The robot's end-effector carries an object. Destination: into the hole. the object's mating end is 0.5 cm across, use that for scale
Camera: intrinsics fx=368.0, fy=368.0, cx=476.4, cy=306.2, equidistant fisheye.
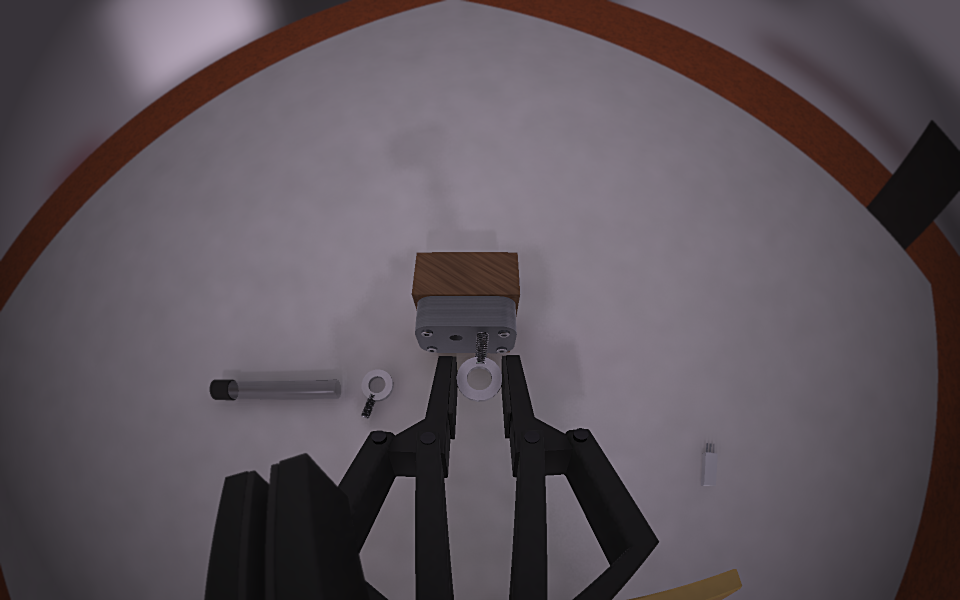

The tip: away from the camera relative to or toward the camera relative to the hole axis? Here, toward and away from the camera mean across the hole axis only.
Toward

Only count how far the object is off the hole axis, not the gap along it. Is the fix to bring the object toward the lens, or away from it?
Away from the lens, 5 mm.
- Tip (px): (482, 333)
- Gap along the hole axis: 0 mm
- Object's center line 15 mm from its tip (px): (480, 368)
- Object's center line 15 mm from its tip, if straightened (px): (482, 368)
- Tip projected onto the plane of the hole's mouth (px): (482, 333)
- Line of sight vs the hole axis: 66°
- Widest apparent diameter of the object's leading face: 12 px
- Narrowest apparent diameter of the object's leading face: 5 px

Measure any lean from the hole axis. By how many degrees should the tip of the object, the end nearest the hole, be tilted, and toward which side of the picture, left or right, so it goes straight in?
4° to the left

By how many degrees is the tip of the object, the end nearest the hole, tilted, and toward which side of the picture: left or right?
4° to the right
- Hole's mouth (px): (456, 337)
